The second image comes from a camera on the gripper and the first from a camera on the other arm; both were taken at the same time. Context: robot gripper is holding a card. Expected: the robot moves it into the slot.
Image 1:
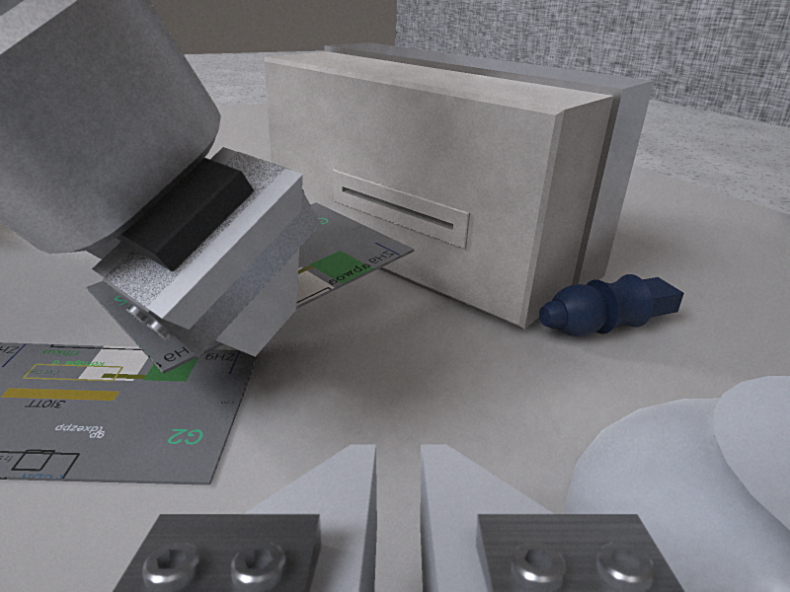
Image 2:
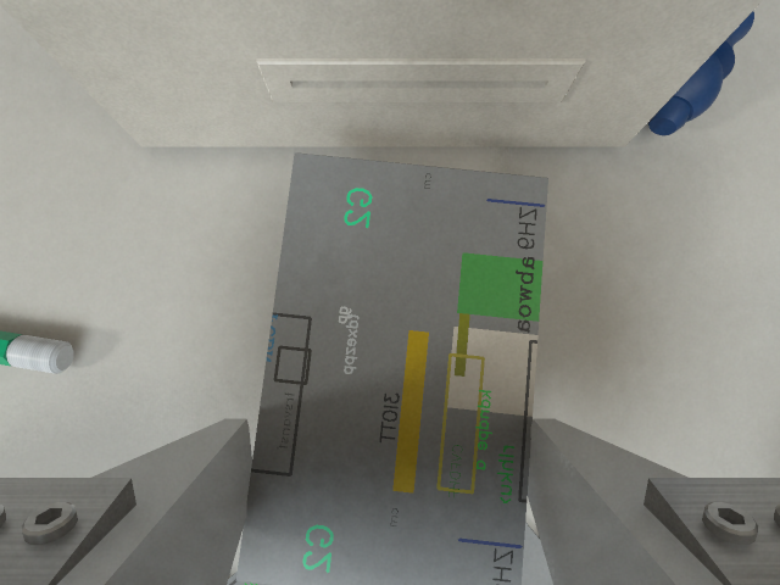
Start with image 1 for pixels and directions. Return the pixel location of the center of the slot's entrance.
[393, 206]

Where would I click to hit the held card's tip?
[361, 224]

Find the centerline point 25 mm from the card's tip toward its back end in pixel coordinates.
[304, 248]

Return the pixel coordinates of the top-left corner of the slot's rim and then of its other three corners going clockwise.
[342, 186], [453, 224], [452, 230], [342, 191]

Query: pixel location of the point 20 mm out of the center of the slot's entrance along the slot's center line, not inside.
[357, 220]

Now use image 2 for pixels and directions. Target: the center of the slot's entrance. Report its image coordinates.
[418, 84]

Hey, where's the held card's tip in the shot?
[420, 165]

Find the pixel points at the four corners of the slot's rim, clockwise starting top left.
[290, 81], [548, 81], [544, 88], [292, 88]

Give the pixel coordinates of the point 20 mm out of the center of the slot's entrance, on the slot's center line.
[420, 169]

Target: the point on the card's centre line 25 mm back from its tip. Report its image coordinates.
[409, 281]

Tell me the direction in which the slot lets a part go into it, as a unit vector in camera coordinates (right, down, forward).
[0.00, -0.98, 0.21]

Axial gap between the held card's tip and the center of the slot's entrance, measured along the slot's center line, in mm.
18 mm

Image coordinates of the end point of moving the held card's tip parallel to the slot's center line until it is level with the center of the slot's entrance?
[419, 90]

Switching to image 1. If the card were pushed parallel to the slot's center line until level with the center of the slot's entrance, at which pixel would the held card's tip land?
[394, 212]

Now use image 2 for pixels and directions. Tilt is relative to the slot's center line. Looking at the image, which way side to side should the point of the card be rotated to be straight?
Left

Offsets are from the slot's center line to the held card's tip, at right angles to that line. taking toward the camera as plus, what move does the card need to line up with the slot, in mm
+2 mm

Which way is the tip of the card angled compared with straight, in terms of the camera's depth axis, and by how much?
Toward the camera, 5°

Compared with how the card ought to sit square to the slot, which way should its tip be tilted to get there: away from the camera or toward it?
Away from the camera

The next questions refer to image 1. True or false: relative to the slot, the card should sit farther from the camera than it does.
False

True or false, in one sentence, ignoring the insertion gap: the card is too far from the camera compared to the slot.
True, it is too far from the camera.
